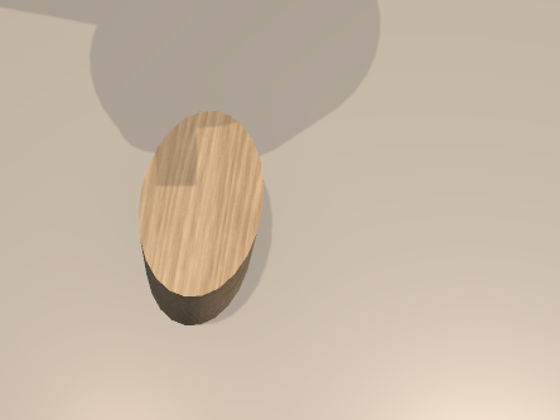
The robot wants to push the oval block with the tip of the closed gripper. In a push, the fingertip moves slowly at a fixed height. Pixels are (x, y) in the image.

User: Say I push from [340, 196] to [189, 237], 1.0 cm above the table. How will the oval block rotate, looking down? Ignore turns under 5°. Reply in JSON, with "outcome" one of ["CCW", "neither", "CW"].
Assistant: {"outcome": "neither"}
